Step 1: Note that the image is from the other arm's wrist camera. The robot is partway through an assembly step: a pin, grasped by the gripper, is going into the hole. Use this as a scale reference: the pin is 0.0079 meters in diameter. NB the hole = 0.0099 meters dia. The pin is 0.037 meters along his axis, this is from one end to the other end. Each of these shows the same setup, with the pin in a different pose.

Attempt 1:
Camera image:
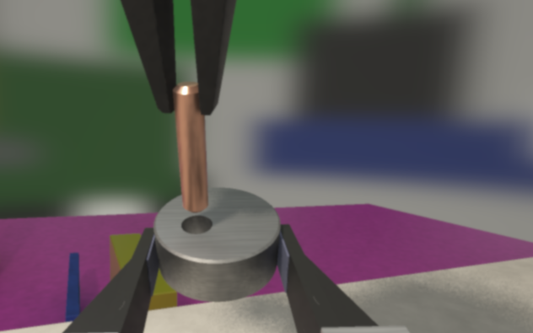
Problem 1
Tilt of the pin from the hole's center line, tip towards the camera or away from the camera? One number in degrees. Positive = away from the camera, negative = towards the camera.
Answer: 0

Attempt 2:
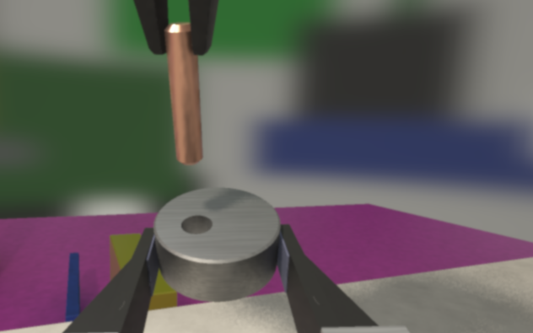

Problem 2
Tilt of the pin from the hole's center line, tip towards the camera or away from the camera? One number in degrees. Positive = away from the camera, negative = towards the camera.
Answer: 1

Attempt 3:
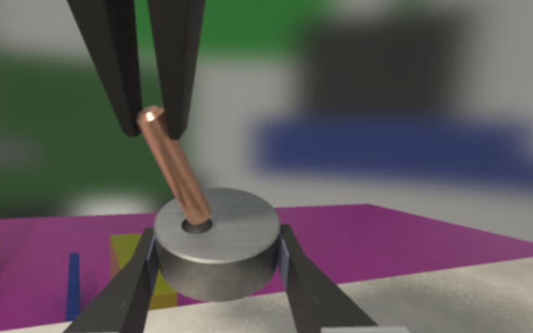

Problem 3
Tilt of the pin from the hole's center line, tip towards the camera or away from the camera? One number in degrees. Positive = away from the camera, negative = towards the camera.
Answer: 2

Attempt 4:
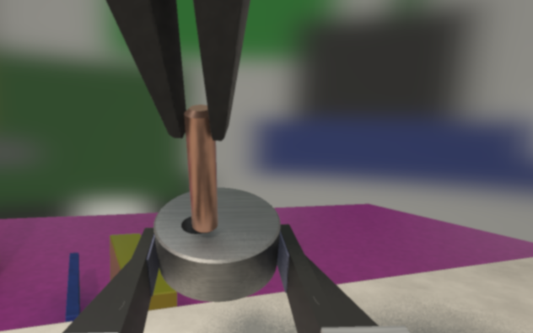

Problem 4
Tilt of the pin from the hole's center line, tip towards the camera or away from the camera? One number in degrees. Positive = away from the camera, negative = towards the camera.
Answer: 0

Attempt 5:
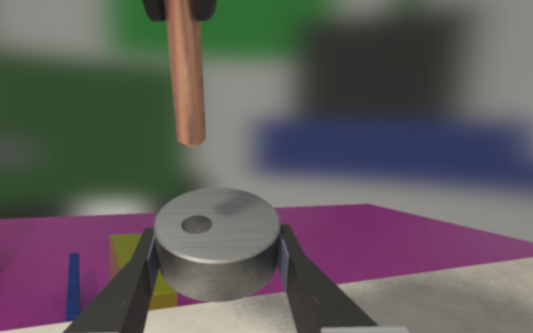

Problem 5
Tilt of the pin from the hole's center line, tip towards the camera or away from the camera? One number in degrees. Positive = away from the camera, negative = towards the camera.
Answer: 0

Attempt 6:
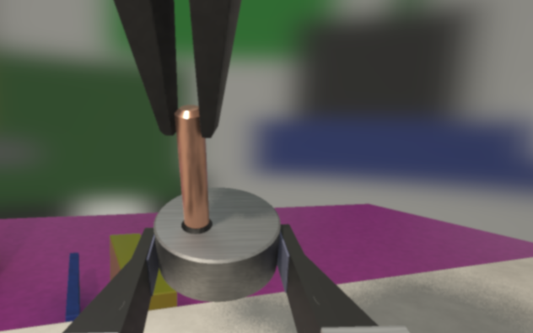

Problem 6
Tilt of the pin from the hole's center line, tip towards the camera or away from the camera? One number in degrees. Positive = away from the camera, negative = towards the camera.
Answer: 0
